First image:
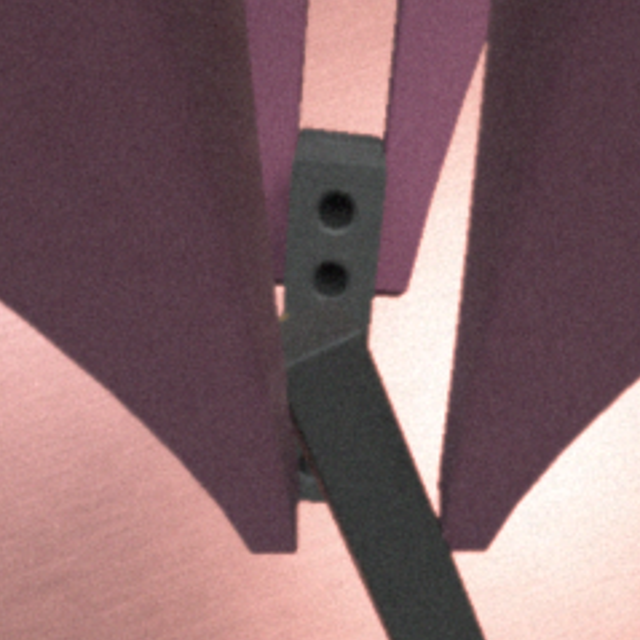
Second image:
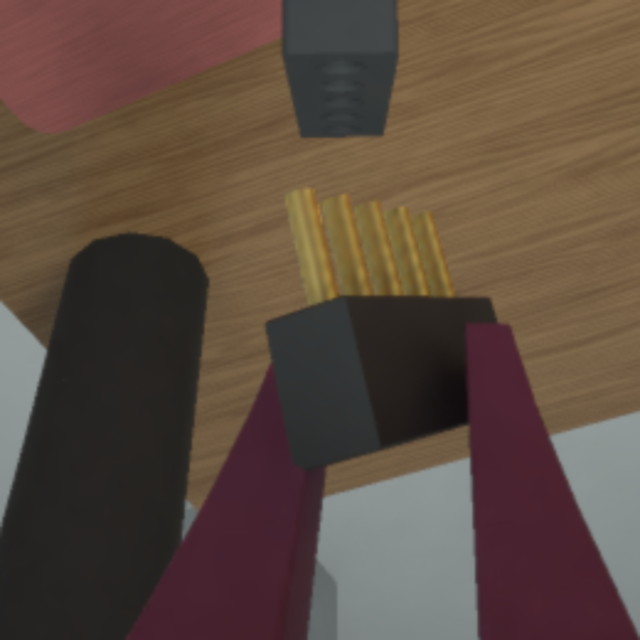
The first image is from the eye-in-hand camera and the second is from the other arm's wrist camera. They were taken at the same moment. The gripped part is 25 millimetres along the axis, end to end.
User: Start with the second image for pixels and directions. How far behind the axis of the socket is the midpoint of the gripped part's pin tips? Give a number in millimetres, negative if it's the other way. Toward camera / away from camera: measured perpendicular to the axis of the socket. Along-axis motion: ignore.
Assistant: 9.1

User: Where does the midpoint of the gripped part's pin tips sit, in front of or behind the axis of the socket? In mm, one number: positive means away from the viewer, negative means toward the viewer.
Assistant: 9.1

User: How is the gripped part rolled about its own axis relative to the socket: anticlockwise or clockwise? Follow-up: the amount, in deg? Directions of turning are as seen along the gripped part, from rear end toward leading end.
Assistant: Anticlockwise, 27°

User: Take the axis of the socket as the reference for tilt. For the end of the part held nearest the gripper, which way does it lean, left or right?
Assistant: right

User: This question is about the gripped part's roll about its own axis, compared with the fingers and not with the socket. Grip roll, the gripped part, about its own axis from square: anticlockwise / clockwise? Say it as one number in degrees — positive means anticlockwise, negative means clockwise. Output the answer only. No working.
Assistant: 22

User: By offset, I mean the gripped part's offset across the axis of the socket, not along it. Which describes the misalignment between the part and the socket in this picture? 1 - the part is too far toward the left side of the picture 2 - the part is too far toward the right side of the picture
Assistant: 2

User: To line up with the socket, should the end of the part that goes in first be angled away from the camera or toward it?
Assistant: toward

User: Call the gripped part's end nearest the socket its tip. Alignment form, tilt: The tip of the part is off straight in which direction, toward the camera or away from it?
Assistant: The tip is off straight by 6° away from the camera.
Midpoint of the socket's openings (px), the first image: [324, 346]
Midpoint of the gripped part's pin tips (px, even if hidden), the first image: [339, 451]
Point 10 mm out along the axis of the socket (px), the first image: [322, 375]
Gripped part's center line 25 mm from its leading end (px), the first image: [396, 535]
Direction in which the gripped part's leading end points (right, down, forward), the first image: [-0.26, -0.41, 0.87]
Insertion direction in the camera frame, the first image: [-0.03, -0.49, 0.87]
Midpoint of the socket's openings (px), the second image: [341, 102]
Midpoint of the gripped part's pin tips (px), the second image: [366, 205]
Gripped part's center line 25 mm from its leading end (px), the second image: [425, 435]
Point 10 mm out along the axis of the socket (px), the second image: [343, 194]
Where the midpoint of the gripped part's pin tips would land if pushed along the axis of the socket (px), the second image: [364, 118]
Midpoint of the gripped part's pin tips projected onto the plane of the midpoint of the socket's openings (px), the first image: [340, 417]
